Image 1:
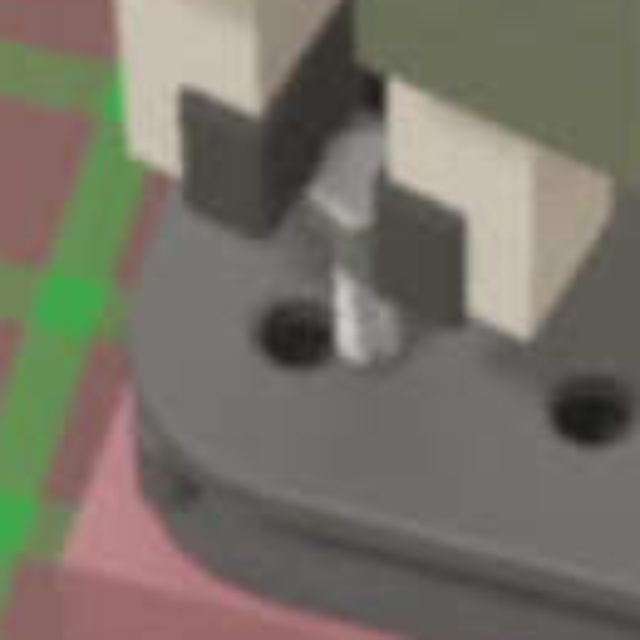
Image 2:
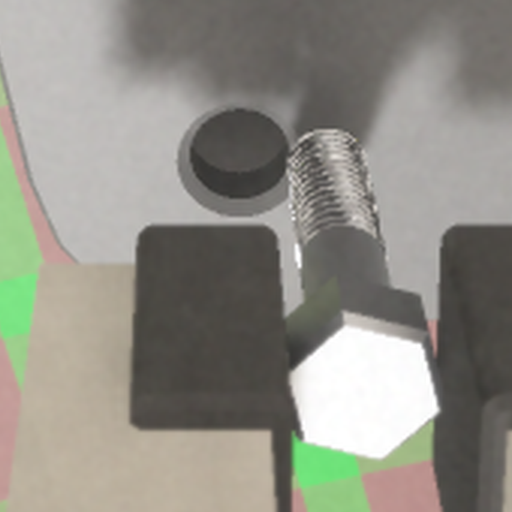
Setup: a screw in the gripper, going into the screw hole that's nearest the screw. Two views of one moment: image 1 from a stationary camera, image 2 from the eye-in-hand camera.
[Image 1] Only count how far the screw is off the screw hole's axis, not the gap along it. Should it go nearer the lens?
No

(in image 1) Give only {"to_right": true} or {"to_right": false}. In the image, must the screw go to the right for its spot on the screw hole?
{"to_right": false}

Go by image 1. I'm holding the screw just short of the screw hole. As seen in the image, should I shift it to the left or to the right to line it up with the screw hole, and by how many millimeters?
To the left, 4.9 mm
